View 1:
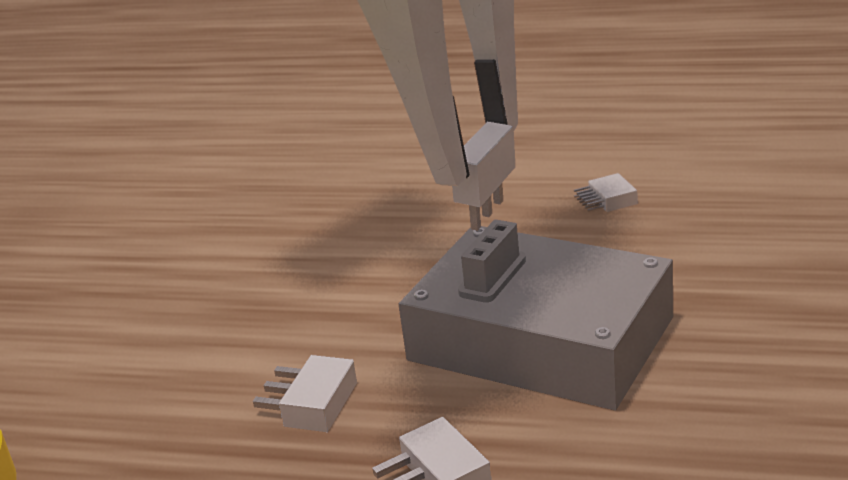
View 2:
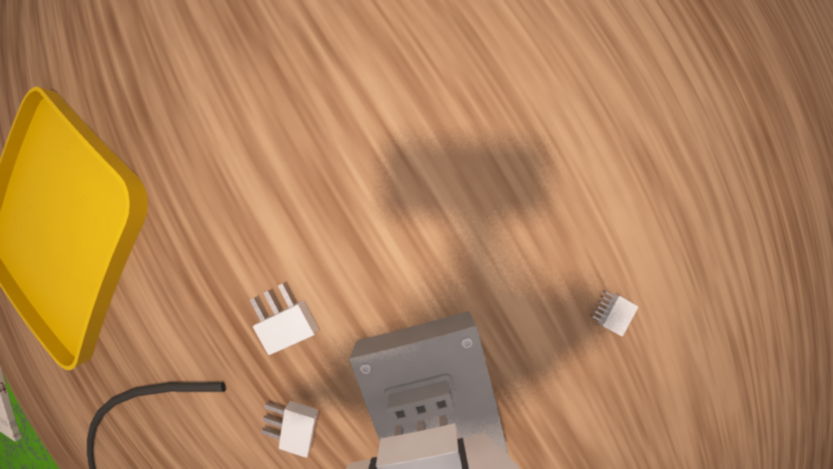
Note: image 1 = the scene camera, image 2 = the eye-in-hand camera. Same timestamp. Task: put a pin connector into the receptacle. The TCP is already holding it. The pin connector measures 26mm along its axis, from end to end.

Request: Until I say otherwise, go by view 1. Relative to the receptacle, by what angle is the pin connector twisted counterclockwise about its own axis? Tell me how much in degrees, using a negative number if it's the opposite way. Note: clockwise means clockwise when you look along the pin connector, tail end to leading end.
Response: 0

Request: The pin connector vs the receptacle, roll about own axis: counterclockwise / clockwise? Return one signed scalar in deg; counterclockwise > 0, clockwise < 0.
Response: 0

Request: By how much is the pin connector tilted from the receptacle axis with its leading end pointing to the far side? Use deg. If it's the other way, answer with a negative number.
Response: +3

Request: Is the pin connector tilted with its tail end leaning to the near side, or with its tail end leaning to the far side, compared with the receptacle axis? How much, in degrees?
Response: 3 degrees to the near side

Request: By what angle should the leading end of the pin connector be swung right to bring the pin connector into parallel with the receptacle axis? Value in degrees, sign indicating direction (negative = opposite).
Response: +1

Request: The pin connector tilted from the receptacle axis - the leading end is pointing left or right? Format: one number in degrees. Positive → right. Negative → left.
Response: -1
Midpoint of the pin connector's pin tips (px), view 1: (487, 214)
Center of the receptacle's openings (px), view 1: (489, 239)
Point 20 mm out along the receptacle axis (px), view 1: (483, 183)
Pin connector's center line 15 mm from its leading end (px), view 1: (484, 173)
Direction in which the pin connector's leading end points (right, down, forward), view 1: [0.09, 0.83, 0.55]
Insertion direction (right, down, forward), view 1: [0.11, 0.86, 0.50]
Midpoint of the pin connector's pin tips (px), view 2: (421, 423)
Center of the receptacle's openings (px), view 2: (421, 410)
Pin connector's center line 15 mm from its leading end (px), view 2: (420, 448)
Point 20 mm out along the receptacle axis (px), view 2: (422, 439)
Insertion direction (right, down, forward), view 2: [-0.03, -0.07, 1.00]
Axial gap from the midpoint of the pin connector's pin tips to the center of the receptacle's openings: 9 mm
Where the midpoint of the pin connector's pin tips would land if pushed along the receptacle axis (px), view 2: (420, 410)
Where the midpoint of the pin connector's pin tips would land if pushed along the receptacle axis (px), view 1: (489, 239)

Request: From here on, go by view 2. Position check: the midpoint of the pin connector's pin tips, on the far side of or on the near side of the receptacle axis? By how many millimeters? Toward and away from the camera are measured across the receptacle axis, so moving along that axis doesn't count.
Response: 0 mm
